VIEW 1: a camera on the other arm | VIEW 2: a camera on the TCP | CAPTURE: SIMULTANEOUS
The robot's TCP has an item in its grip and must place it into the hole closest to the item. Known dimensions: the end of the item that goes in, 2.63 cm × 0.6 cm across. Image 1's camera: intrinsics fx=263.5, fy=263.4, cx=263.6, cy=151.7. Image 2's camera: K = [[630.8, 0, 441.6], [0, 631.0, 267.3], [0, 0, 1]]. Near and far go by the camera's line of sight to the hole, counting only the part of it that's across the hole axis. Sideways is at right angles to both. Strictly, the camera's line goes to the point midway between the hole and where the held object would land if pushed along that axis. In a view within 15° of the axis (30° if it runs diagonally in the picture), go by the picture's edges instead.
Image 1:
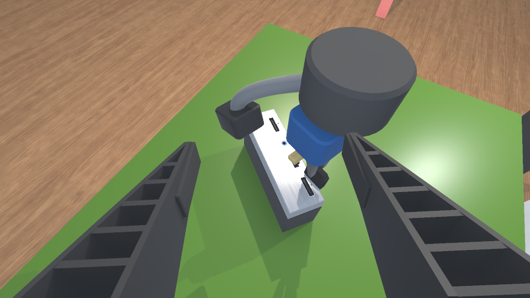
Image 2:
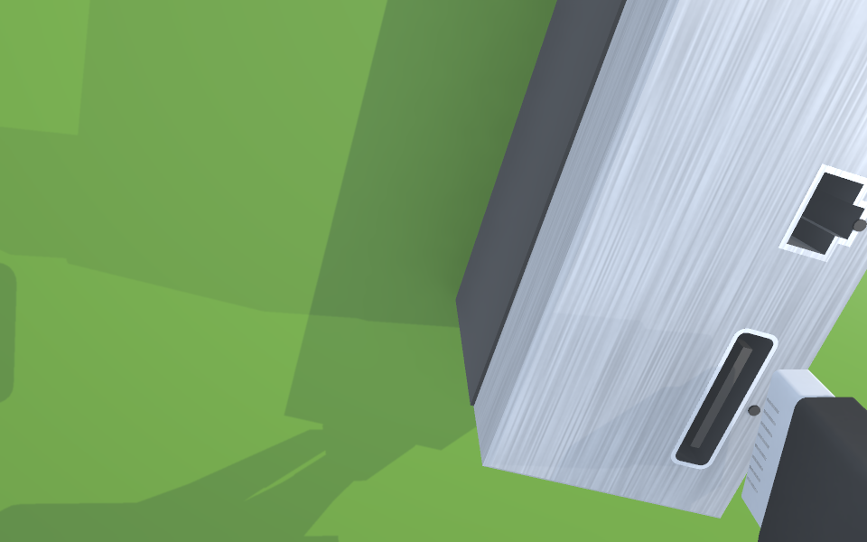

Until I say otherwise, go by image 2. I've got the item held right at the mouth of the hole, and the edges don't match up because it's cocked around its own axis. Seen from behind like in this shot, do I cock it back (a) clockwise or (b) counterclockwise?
a
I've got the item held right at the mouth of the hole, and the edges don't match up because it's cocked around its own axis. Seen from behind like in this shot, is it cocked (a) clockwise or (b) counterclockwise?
b
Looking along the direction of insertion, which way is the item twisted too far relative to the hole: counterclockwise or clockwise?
counterclockwise
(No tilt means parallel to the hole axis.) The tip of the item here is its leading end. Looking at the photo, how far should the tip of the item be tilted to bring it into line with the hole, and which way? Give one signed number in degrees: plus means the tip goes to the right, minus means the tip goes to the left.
-2°
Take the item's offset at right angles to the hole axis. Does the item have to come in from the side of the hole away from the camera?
Yes
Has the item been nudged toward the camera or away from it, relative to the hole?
Away from it
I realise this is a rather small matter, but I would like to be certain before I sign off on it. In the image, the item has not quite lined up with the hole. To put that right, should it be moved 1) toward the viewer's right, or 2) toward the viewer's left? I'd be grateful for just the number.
2
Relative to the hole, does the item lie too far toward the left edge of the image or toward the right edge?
It lies too far toward the right edge.
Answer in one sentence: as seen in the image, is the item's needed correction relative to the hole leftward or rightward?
Its needed correction is leftward.
